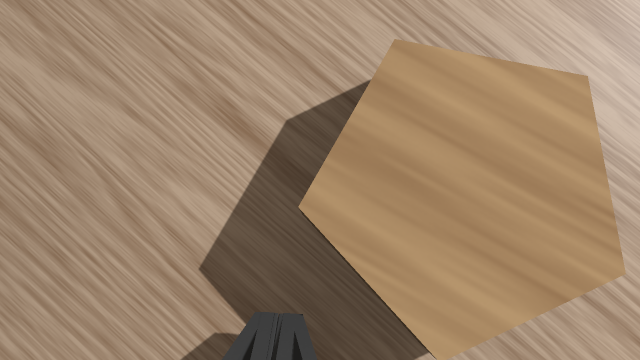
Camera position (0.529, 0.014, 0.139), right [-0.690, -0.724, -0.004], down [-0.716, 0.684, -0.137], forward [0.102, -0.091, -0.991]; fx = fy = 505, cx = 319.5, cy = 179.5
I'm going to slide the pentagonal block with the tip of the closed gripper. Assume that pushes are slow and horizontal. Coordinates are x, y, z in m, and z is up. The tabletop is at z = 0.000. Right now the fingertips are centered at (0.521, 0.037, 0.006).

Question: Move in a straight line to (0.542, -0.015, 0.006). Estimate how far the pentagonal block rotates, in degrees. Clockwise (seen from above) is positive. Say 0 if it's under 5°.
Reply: 38

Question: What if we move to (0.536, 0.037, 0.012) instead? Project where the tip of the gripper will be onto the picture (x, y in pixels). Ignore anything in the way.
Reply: (235, 297)
